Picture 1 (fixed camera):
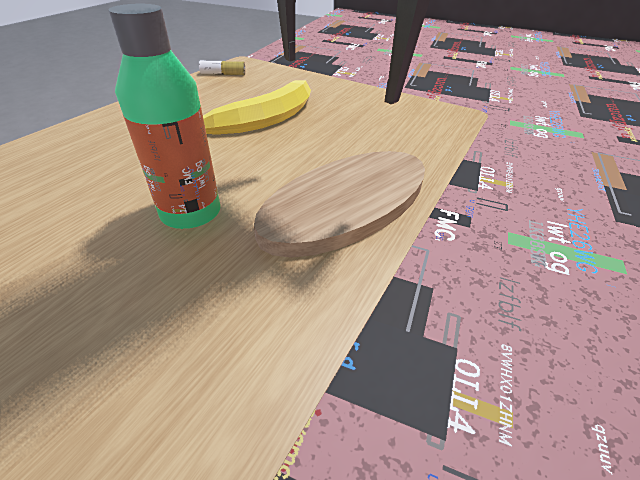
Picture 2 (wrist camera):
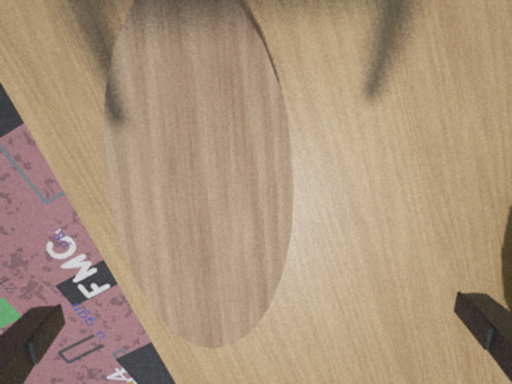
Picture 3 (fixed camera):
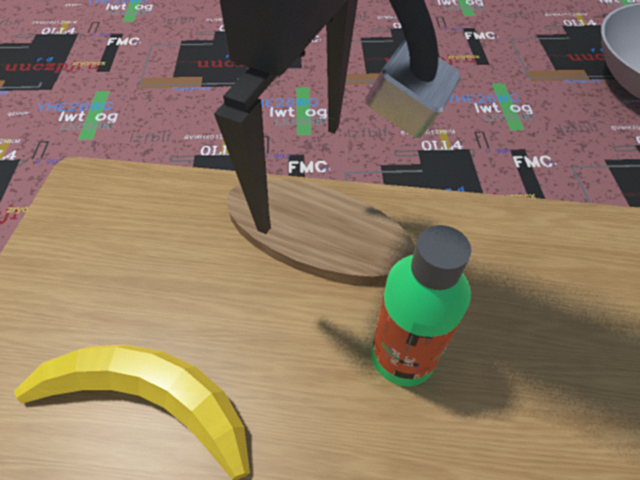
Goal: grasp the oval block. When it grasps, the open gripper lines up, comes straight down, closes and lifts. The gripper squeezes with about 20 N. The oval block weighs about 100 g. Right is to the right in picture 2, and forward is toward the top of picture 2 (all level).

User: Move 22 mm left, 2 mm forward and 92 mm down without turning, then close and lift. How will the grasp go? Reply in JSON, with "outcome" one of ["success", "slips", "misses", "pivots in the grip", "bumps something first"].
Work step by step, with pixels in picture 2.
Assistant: Open fingertips: [103, 187] and [312, 181]
Their height above the table: 5 mm
Way in: clear.
The fingers overlap it by 9 mm from their tips.
Width at the pads: 85 mm
Once gripped, the pads press on it head-on.
Weight: about 100 g
Center of mass: [203, 188], 3 mm horizontally from the middle of where it's gripped
The pads can hold that.
Answer: {"outcome": "success"}
